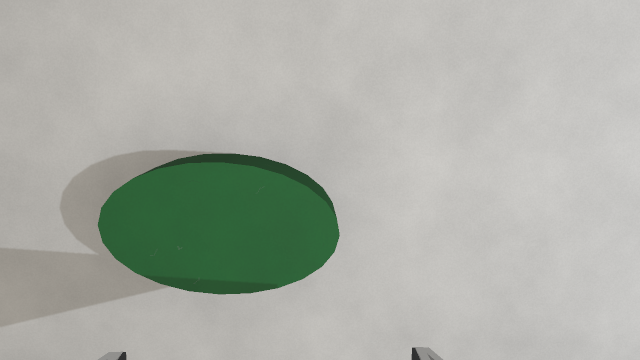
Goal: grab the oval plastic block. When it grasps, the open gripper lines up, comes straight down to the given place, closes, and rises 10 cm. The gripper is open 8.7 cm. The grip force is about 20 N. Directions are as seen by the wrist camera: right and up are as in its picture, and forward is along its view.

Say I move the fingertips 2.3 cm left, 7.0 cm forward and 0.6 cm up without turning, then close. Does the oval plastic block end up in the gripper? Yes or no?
No
